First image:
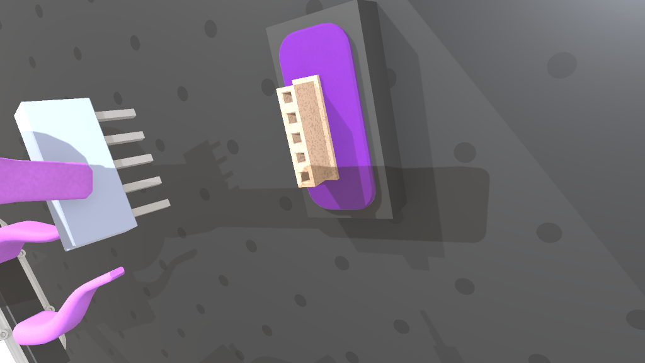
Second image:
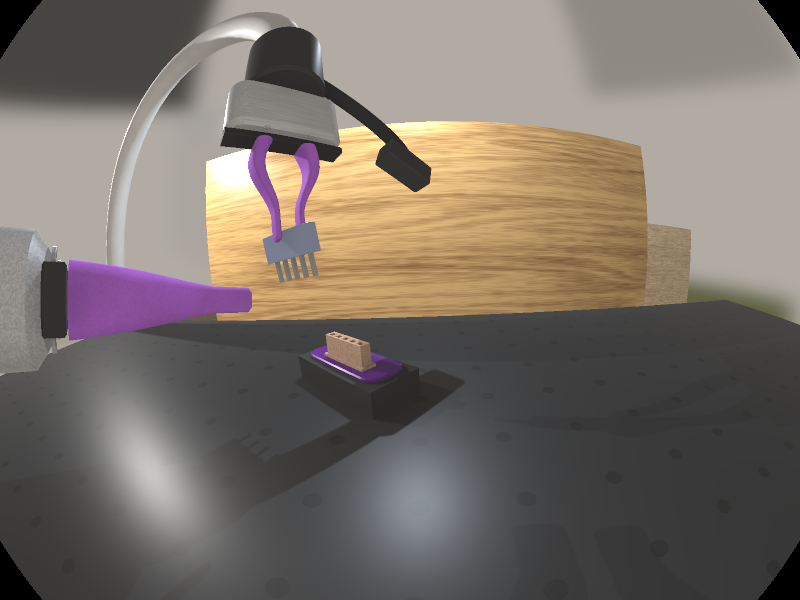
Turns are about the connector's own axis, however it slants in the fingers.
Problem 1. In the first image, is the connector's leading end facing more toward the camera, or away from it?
Away

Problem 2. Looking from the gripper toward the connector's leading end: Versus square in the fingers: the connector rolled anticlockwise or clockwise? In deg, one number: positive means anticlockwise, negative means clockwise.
19
